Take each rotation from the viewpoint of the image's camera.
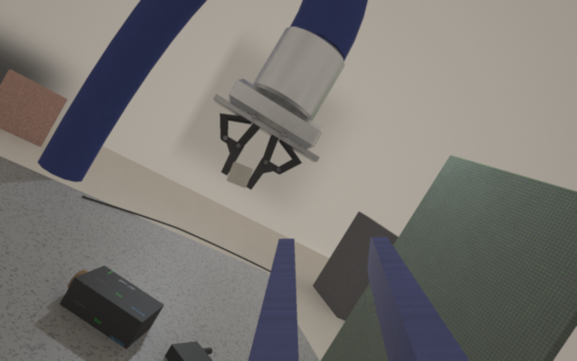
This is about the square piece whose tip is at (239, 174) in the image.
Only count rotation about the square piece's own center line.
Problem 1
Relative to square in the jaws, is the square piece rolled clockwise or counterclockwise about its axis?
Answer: counterclockwise
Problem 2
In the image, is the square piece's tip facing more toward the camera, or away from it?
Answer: toward
